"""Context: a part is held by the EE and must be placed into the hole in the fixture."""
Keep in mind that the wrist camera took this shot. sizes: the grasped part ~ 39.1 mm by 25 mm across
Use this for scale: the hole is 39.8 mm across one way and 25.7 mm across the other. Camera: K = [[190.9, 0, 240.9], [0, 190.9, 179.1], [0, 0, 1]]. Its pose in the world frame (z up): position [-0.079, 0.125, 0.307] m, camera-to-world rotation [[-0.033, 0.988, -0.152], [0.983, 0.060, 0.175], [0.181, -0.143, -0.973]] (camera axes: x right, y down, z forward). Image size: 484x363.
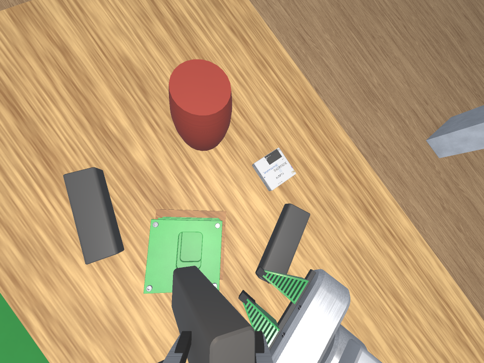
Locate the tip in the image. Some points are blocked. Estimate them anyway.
(184, 286)
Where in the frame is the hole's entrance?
(189, 250)
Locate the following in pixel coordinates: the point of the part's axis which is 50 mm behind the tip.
(197, 309)
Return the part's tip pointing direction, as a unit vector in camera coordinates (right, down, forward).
[-0.46, 0.13, 0.88]
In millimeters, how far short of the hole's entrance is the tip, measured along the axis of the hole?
Can't tell exactly when looking along the axis: roughly 0 to 20 mm. A side view would settle it.
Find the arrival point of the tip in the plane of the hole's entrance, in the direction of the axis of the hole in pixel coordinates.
(185, 283)
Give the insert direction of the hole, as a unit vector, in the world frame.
[0.00, 0.00, -1.00]
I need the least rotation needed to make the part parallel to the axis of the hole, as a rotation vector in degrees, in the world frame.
[17, 0, 0]
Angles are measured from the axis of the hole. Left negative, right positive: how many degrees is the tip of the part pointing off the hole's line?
-16°
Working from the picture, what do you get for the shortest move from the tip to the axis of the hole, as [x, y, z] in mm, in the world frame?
[-33.5, 1.6, 0.0]
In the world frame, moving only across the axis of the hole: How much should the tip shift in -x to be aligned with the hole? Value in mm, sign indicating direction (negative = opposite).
33.5
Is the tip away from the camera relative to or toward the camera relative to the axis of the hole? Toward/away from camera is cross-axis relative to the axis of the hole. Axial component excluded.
away
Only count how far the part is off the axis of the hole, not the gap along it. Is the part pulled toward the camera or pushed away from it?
pushed
